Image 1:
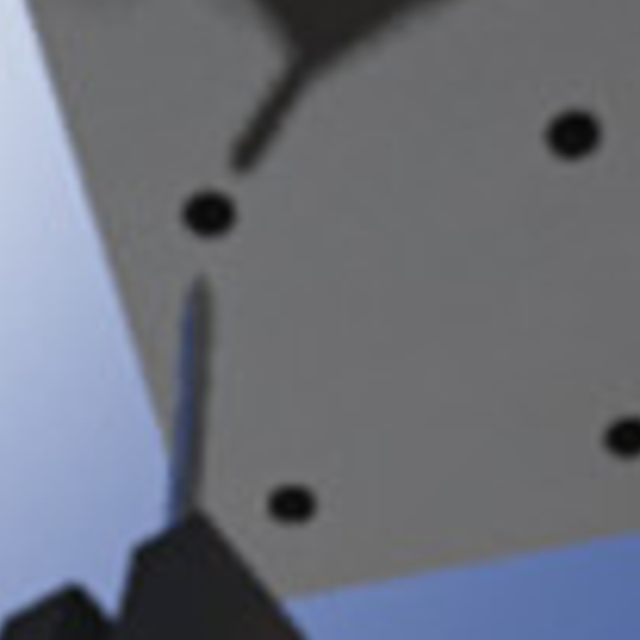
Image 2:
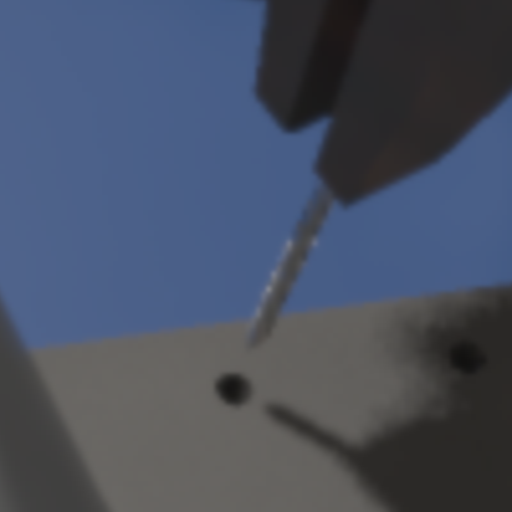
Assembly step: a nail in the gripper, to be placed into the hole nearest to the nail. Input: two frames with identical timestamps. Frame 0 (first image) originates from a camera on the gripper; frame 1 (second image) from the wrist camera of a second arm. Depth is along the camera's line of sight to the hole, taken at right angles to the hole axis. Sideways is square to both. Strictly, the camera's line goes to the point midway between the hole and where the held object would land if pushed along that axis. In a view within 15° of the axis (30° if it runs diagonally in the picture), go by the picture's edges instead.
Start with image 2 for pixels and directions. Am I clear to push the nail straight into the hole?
Yes. It's lined up and straight, so slide it straight in.
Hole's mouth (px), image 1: (209, 214)
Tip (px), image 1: (201, 276)
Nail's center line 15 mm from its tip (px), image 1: (191, 411)
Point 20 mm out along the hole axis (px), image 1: (205, 382)
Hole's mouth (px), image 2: (234, 389)
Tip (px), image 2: (250, 349)
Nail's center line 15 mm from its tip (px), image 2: (290, 265)
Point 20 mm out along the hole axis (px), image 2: (290, 286)
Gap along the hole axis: 7.3 mm
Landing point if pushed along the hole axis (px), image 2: (231, 385)
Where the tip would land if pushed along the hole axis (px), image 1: (202, 218)
